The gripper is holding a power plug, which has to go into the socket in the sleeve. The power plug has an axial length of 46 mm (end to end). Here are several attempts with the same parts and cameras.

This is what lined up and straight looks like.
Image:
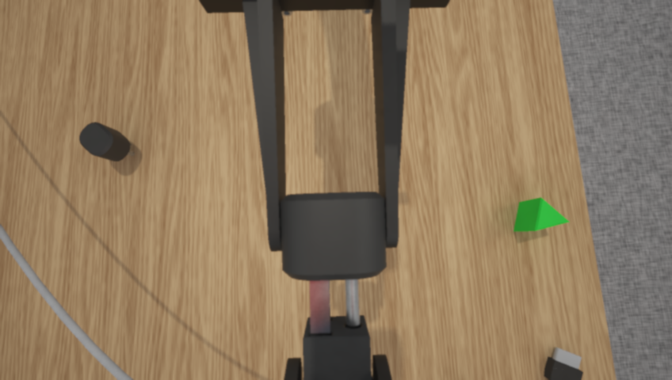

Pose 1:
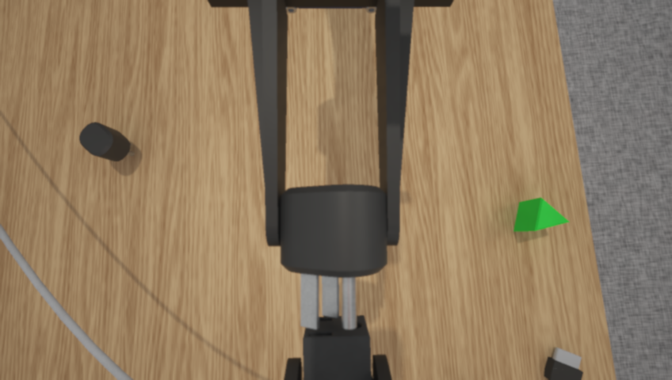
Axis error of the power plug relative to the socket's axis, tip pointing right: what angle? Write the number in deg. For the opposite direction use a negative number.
-1
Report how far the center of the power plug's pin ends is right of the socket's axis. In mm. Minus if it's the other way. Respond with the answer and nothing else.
-1
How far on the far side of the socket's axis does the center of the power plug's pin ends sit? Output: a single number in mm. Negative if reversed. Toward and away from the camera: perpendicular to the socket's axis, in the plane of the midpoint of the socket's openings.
-4
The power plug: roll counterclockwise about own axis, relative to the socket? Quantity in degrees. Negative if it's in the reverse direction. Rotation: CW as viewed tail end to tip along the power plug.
-31

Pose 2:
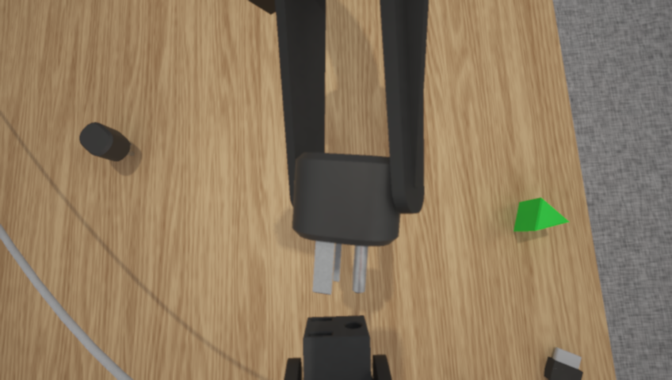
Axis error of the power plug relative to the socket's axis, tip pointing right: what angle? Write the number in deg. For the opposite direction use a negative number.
-5
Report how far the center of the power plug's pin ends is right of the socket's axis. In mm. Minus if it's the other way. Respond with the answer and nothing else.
2
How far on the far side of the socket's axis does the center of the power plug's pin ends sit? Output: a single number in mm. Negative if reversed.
-1
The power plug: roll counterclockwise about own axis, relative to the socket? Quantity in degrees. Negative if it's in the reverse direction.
-13

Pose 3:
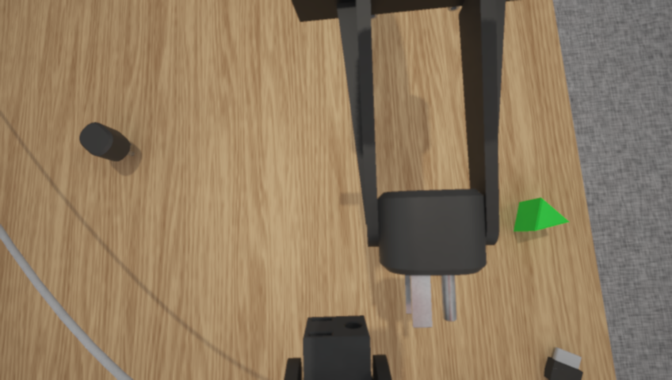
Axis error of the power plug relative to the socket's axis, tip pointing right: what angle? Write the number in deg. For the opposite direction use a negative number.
0
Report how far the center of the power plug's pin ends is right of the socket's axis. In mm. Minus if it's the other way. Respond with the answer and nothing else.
33
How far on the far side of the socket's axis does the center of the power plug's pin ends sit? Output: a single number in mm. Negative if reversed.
7
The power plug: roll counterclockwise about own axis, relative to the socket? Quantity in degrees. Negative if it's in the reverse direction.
-3

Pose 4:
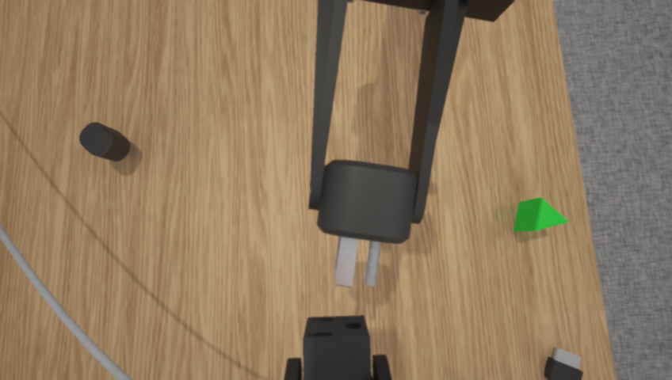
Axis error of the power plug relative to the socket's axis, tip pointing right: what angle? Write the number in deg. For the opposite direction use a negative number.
-10
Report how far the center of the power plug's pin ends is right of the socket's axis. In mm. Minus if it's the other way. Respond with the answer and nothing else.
7
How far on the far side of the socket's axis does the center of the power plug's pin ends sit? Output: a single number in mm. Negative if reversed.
12
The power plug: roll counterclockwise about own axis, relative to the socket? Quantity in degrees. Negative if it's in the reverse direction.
3

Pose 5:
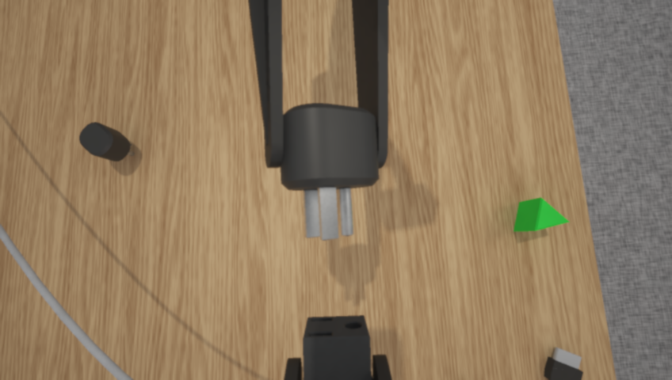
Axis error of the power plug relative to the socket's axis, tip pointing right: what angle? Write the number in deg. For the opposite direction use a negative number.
2
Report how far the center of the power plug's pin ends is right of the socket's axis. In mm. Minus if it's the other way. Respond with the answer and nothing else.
0
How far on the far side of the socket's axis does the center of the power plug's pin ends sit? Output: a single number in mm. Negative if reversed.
5
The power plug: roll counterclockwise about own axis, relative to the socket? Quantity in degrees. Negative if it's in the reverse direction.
29

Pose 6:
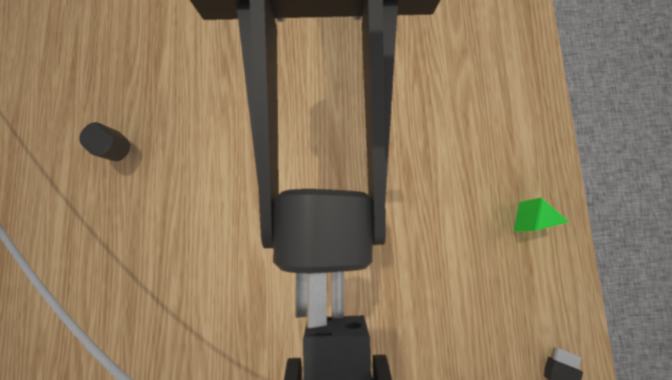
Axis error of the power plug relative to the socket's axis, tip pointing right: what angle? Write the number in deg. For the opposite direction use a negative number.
-2
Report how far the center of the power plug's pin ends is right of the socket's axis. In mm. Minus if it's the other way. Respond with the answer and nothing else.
-4
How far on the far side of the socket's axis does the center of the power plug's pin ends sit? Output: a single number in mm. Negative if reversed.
3
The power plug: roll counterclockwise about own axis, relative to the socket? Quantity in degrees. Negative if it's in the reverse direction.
26
